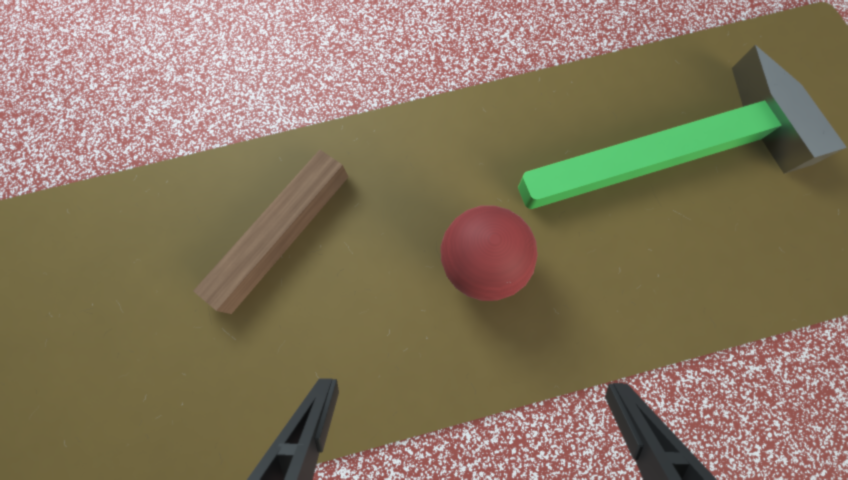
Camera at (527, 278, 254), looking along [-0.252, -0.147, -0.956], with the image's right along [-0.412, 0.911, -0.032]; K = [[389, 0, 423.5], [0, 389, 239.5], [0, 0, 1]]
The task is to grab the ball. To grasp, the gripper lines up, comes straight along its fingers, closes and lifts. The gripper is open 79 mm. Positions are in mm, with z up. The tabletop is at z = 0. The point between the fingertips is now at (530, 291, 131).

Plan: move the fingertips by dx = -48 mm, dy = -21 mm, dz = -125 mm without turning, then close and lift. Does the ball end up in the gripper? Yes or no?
No

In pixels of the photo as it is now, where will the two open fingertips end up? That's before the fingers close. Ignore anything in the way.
(391, 285) and (514, 286)

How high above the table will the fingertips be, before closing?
6 mm

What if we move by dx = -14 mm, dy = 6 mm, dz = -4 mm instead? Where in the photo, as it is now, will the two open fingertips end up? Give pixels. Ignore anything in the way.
(378, 349) and (633, 353)

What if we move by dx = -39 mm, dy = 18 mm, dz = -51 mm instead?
(444, 310) and (625, 311)
